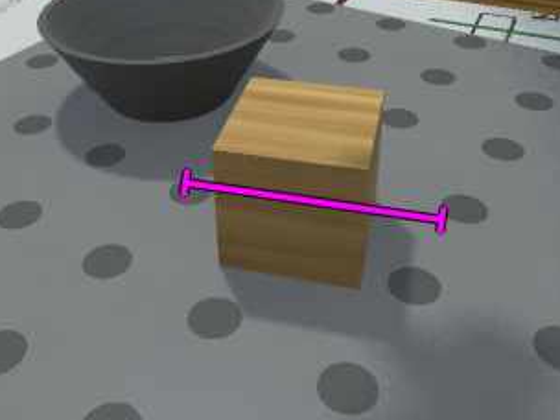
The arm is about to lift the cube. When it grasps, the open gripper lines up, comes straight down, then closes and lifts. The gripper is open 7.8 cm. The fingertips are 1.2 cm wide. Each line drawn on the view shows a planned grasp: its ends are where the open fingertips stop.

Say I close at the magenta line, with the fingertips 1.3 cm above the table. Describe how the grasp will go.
It's held firmly, and lifts cleanly.
